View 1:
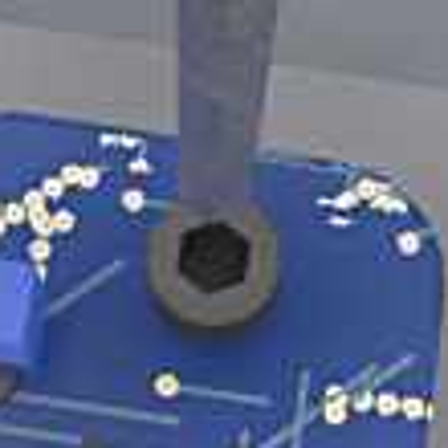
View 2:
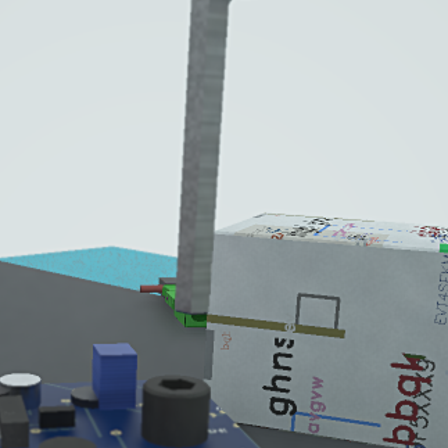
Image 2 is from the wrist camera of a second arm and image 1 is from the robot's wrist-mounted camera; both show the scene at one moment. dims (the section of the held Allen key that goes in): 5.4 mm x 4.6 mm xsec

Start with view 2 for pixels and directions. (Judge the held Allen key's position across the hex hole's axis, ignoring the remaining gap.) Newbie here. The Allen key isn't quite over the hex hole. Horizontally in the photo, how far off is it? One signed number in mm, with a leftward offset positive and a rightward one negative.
-1.6 mm
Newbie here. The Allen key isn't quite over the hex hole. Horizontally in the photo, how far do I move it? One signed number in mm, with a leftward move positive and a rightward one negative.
+1.6 mm
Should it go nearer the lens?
Yes
